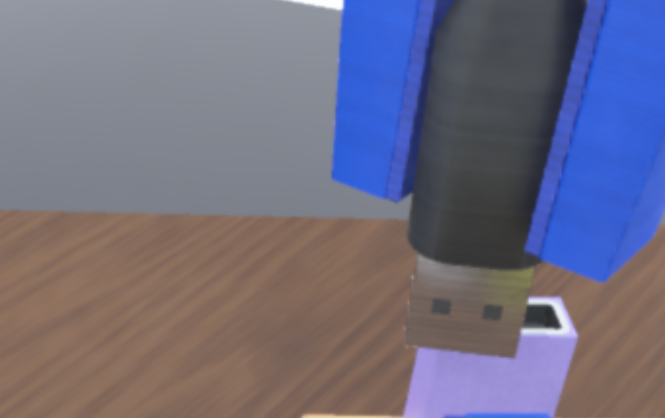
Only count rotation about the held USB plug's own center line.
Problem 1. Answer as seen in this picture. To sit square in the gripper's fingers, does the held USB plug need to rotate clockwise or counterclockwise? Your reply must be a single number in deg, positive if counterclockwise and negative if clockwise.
-26.8
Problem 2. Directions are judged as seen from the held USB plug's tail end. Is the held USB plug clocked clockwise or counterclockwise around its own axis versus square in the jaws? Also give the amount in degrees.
counterclockwise, 26.8 degrees
